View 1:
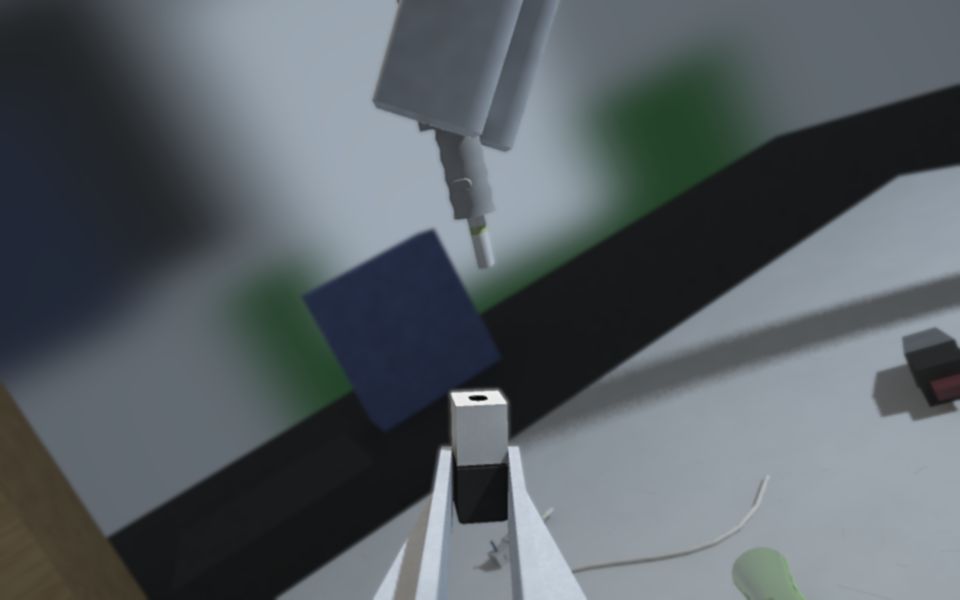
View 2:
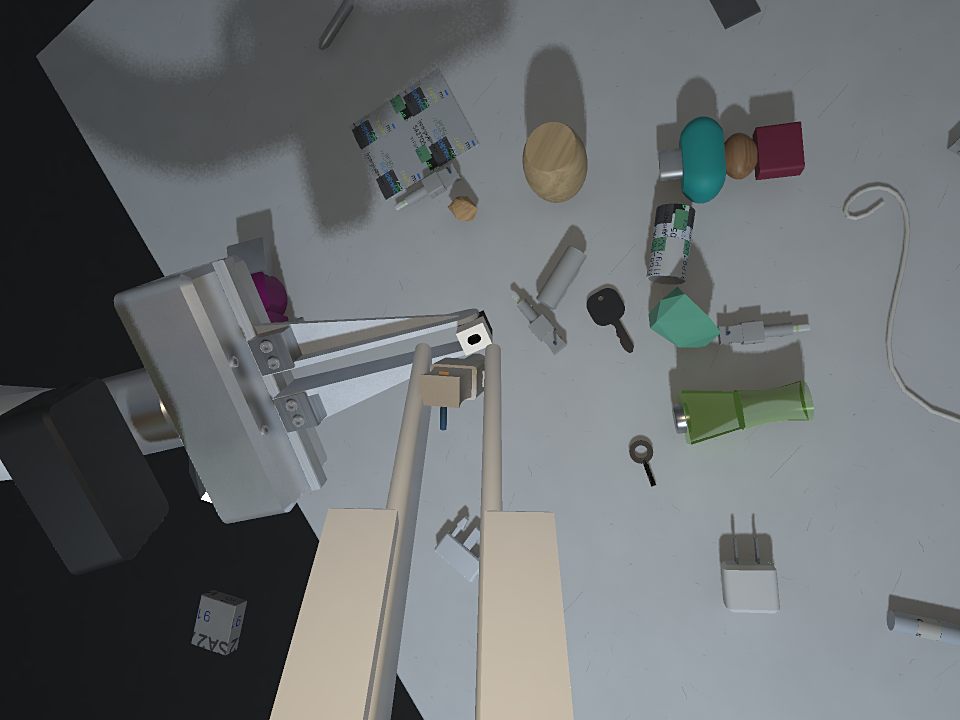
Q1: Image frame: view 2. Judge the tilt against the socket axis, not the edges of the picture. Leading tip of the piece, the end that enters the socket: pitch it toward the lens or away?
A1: Toward the lens
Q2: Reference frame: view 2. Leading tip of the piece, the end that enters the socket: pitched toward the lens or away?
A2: Away
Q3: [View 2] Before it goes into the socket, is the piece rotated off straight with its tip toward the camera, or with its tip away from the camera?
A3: It's rotated with its tip away from the camera.
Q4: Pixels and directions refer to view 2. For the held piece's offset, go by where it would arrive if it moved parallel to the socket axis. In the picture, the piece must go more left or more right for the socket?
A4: More left
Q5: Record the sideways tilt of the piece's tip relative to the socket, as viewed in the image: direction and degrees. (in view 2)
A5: Right, 13°
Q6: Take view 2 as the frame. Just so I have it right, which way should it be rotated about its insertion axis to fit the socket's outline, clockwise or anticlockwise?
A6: Anticlockwise
